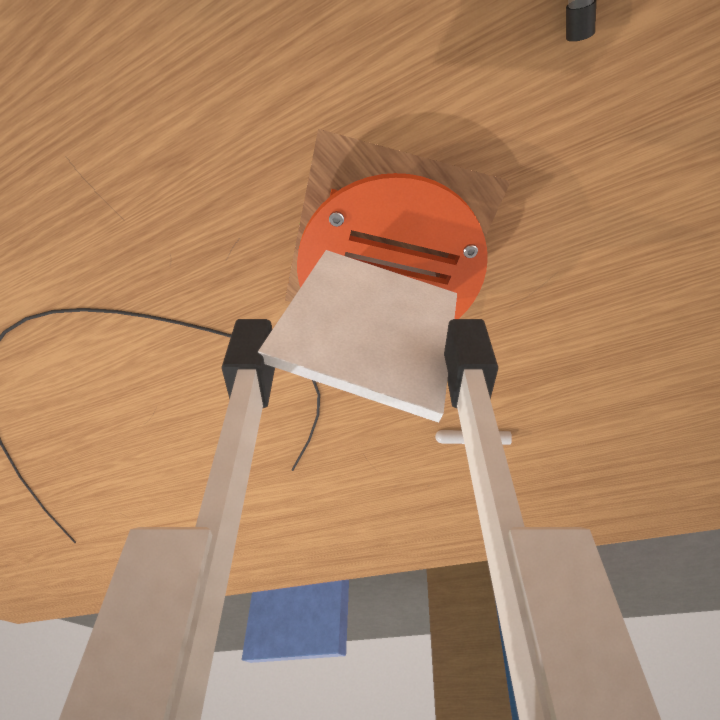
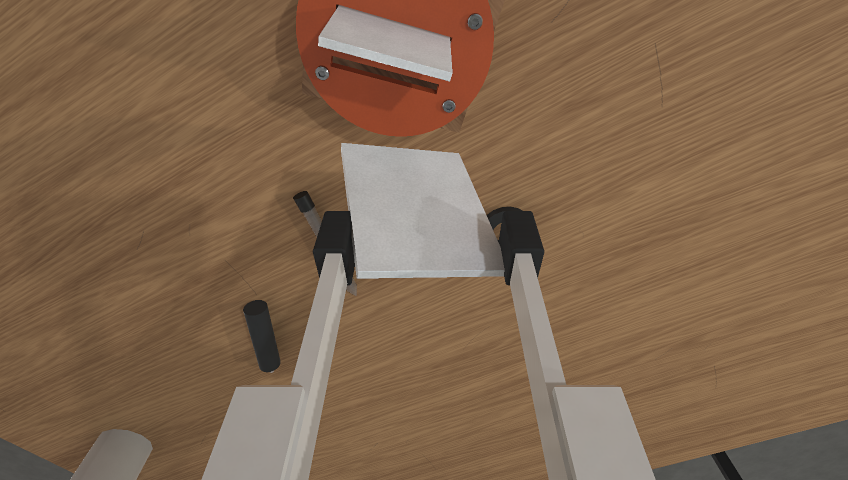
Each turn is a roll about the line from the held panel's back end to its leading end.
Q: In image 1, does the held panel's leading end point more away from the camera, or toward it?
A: away

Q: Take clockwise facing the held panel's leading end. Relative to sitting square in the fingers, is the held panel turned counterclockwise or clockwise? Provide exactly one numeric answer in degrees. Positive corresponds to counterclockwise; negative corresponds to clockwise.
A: 14

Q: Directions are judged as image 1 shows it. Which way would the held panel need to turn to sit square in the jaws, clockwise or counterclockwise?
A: counterclockwise
